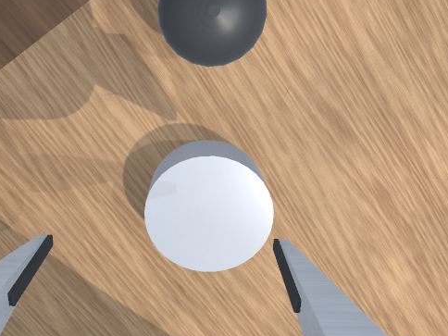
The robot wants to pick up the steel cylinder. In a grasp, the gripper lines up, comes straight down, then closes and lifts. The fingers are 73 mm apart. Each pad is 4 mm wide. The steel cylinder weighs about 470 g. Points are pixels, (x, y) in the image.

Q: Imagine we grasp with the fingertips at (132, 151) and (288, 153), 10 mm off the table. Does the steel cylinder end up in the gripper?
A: No
